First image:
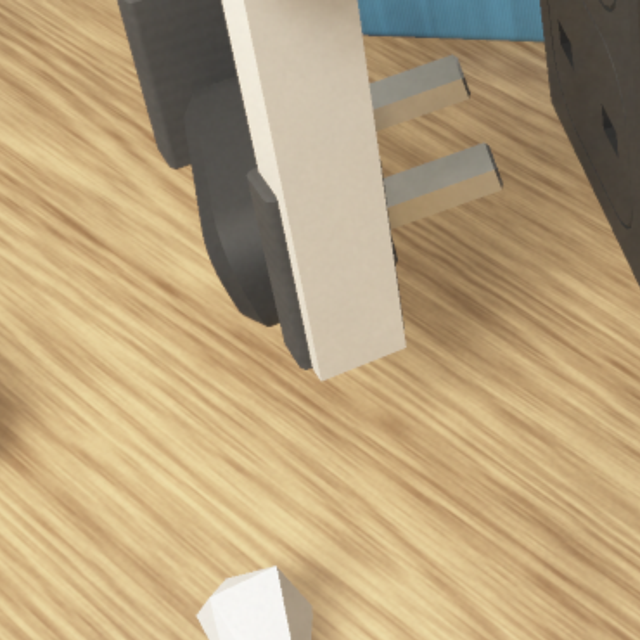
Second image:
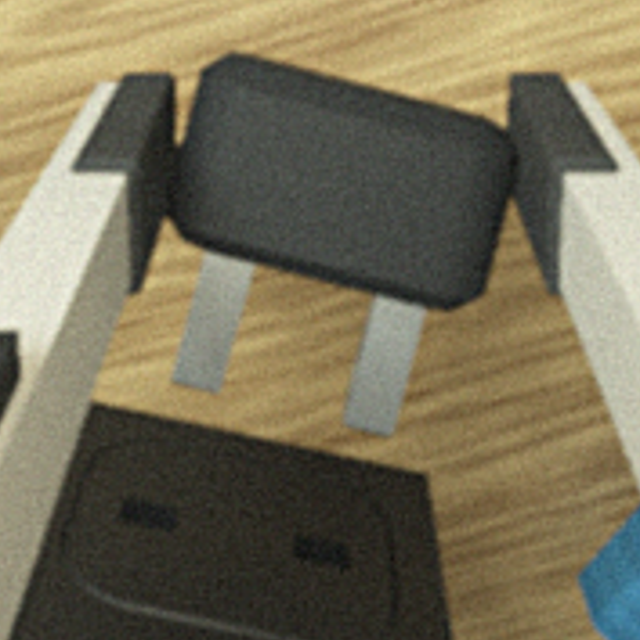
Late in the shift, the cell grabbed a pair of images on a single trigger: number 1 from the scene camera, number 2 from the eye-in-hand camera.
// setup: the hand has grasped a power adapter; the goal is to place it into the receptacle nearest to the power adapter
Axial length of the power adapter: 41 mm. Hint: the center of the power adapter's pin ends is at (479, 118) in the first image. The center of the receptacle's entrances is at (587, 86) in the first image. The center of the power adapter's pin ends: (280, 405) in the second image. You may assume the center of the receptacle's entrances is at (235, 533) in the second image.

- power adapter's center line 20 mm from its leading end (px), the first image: (351, 164)
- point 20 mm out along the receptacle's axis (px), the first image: (455, 118)
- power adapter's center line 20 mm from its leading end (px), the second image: (322, 250)
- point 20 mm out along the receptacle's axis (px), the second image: (271, 386)
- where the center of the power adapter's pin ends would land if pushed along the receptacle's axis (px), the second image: (252, 522)
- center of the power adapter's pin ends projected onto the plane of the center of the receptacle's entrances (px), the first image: (584, 93)
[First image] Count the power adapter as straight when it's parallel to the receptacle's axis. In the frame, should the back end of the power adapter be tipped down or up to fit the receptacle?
up
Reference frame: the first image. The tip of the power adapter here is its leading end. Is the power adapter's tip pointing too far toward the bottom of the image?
No
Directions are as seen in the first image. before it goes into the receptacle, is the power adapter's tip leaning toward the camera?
yes
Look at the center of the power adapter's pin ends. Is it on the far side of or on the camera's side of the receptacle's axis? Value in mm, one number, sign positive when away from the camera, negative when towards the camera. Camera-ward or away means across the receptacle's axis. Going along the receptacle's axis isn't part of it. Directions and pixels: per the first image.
3.2
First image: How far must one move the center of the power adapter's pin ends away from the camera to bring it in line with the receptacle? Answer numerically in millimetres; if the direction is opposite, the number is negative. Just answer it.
-3.2
